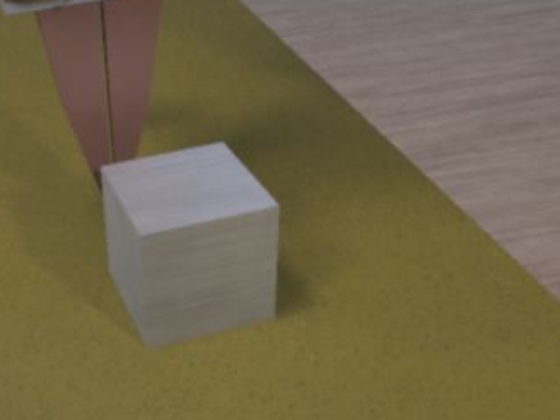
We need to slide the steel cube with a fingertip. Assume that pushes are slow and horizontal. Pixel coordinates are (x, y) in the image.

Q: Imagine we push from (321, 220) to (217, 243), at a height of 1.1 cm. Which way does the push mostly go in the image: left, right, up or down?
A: left

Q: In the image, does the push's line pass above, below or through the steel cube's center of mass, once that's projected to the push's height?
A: Above it

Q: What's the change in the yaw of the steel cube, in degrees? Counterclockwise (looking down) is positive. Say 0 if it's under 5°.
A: 22
